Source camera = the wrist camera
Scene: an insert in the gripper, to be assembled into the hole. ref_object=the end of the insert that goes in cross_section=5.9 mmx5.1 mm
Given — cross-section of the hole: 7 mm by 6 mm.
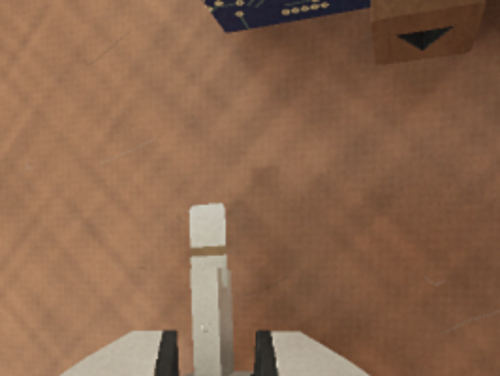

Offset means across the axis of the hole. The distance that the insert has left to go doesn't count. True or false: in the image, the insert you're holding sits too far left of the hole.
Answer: True

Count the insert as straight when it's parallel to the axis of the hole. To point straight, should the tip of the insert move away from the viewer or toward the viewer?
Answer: toward

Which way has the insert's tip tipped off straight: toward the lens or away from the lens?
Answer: Away from the lens, by 3°.

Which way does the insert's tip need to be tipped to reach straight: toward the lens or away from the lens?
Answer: Toward the lens, by 3°.

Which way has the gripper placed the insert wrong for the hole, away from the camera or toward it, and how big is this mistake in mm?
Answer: Away from the camera, 5.7 mm.

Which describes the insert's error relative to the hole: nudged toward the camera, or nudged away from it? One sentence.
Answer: It's nudged away from the camera.

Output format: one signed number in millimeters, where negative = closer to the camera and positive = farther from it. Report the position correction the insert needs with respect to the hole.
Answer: -5.7

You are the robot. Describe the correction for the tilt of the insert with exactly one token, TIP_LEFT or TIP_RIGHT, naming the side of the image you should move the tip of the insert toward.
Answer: TIP_RIGHT

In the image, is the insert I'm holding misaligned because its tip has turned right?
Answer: No
